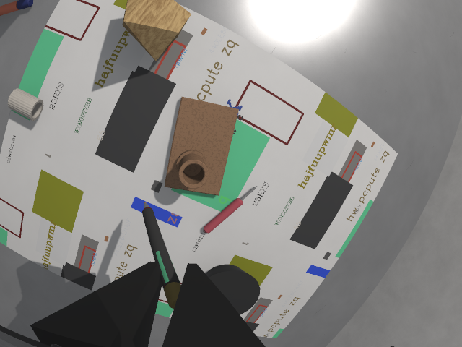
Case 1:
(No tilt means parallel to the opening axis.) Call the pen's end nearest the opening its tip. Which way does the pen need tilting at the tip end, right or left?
Right

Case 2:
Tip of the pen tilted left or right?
Left

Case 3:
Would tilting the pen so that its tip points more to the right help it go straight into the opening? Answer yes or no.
yes

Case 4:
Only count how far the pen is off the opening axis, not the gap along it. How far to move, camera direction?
21.0 mm toward the camera.

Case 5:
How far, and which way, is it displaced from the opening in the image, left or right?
30.9 mm left

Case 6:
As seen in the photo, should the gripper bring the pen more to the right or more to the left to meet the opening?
It should bring it more to the right.
